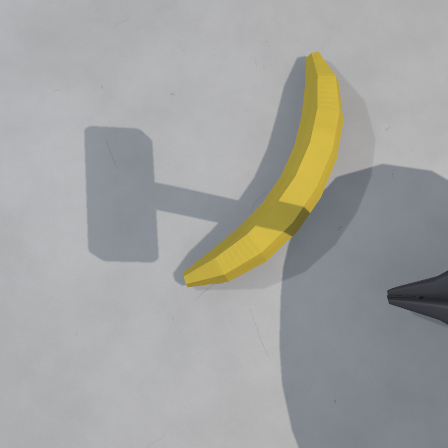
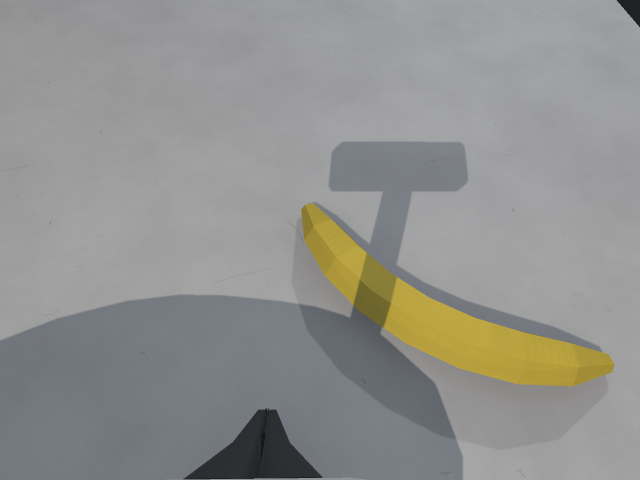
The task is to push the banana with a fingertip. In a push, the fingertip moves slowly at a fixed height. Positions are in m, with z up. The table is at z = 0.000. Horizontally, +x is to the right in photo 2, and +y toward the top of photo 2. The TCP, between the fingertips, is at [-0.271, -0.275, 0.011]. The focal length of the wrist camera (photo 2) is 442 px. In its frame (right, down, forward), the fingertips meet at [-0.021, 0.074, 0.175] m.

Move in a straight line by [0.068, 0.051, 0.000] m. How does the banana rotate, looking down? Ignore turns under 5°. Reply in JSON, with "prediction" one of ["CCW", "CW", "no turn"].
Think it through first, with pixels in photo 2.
The push goes from [267, 426] to [420, 310].
In photo 2, it goes mostly right.
The center of mass is at [424, 308].
The push's line passes through the center of mass.
Pushing right, through the center of mass, slides it with almost no turn.
Answer: {"prediction": "no turn"}

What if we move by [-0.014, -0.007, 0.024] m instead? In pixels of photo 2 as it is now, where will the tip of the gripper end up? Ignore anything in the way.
[219, 430]

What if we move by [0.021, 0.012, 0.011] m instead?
[321, 387]

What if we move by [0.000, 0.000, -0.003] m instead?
[268, 428]

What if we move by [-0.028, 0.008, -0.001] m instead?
[200, 404]
